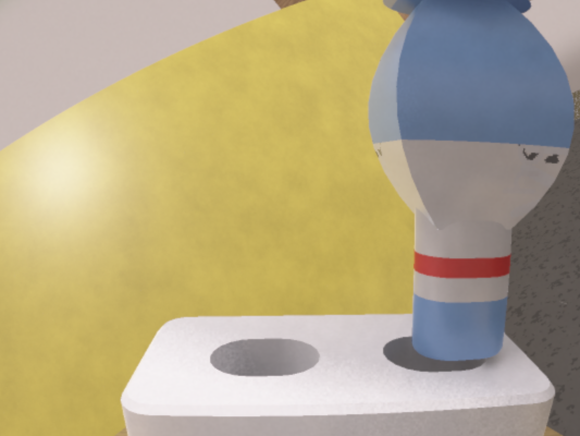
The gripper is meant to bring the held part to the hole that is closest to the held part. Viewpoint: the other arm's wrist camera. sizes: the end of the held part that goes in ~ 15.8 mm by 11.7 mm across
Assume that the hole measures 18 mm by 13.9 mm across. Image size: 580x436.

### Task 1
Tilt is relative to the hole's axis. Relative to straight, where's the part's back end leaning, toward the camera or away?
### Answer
It's leaning away from the camera.
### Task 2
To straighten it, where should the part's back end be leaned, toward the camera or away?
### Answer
It should be leaned toward the camera.
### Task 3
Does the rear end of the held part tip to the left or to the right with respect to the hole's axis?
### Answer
Left
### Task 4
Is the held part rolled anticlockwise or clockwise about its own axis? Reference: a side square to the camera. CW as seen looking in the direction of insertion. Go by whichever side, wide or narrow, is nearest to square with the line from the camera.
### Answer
Anticlockwise
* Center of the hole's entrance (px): (435, 352)
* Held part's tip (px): (457, 346)
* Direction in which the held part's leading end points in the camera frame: [0.04, 0.95, 0.31]
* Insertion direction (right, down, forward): [0.00, 0.93, 0.36]
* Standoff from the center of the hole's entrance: 1.3 mm
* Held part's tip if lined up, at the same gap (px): (436, 345)
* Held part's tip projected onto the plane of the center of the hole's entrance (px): (456, 353)
